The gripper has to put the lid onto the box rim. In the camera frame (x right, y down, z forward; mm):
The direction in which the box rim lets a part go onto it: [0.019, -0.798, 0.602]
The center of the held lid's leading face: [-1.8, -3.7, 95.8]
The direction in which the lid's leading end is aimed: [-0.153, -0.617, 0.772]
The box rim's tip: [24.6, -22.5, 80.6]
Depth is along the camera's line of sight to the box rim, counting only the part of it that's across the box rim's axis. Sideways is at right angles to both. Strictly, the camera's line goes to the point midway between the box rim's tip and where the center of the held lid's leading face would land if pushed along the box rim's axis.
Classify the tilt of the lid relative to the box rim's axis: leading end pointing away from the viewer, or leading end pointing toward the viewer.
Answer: away

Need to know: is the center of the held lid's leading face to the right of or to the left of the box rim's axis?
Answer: left

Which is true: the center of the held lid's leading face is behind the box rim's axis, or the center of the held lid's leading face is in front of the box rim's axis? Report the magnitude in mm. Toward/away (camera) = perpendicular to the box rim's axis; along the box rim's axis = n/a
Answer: 18.9 mm behind

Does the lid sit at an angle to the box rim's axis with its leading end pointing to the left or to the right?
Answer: left
